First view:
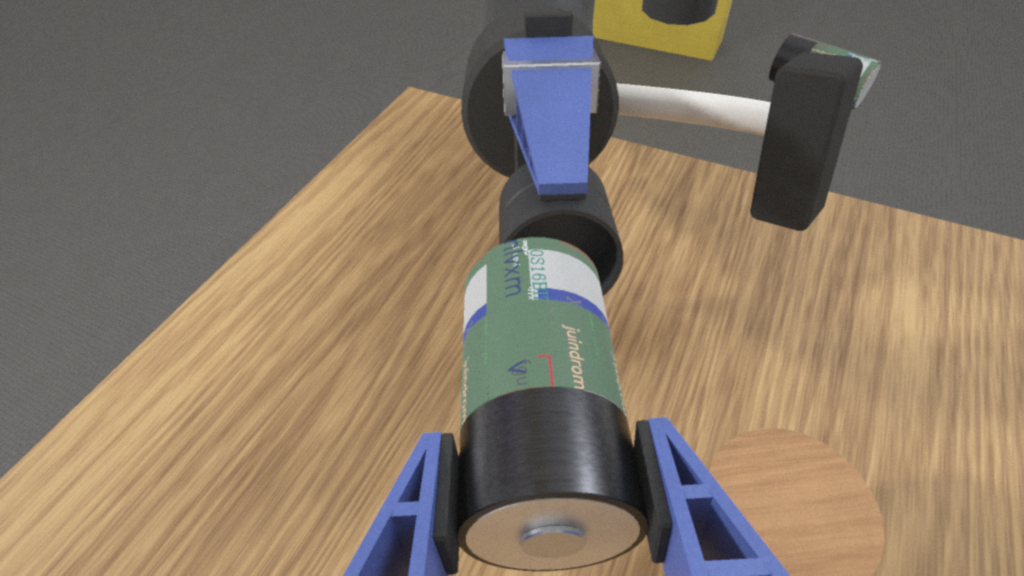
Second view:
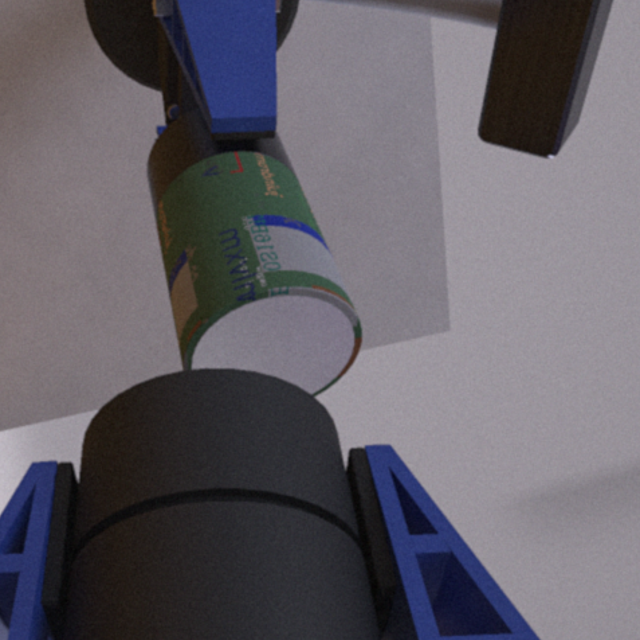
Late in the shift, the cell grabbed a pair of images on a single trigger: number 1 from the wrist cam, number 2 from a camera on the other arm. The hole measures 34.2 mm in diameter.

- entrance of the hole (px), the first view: (561, 264)
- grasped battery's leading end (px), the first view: (531, 287)
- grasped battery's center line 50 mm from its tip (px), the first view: (547, 477)
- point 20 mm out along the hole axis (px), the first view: (567, 307)
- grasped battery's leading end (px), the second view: (273, 356)
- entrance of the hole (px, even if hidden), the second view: (210, 453)
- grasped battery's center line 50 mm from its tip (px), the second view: (223, 192)
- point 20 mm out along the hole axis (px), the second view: (204, 351)
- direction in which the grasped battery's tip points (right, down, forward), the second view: [0.14, 0.66, -0.74]
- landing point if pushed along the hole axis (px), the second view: (292, 487)
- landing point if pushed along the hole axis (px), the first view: (527, 229)
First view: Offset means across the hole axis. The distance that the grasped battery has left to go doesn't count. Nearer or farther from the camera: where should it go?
farther
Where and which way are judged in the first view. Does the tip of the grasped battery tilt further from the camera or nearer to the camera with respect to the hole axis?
nearer
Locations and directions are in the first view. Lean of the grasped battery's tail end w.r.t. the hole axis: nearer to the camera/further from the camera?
further
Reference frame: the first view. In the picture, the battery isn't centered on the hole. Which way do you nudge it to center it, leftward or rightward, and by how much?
Rightward, 8.5 mm
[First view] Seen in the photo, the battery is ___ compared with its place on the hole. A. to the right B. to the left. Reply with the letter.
B
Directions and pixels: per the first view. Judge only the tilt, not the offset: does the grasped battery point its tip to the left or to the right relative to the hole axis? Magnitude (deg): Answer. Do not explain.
0°
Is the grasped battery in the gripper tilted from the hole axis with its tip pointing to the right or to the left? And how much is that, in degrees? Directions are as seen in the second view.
right, 7°
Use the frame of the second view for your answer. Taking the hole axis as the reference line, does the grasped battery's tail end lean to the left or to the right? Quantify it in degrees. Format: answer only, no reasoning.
left, 7°
